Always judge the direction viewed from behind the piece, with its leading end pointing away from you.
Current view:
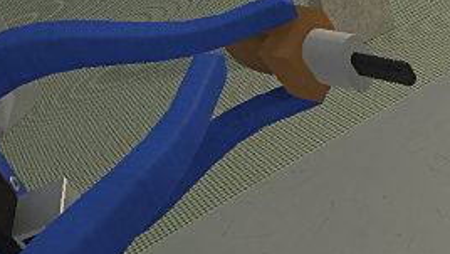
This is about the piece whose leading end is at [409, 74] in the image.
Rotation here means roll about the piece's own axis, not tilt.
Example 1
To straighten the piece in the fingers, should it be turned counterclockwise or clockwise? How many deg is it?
Counterclockwise, 15°
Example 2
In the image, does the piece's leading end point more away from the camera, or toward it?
Toward
